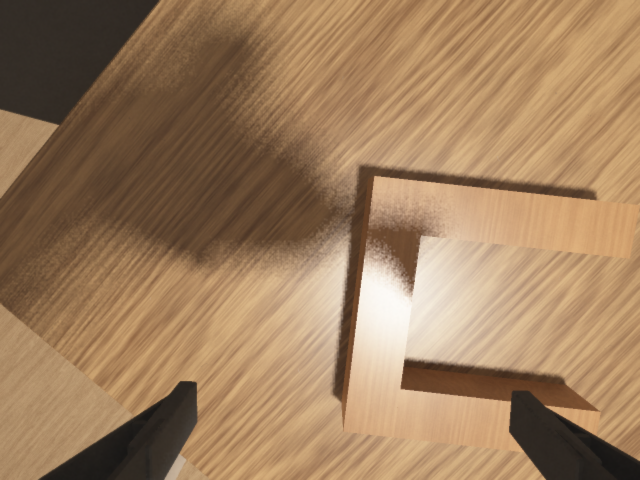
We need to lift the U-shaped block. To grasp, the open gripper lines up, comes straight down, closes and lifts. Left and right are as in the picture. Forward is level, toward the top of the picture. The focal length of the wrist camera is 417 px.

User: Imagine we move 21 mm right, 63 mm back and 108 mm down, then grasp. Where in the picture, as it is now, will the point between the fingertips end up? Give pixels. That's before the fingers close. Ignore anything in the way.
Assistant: [375, 417]

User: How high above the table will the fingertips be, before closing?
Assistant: 19 mm

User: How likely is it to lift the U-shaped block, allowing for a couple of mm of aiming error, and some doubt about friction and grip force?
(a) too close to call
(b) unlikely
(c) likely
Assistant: b
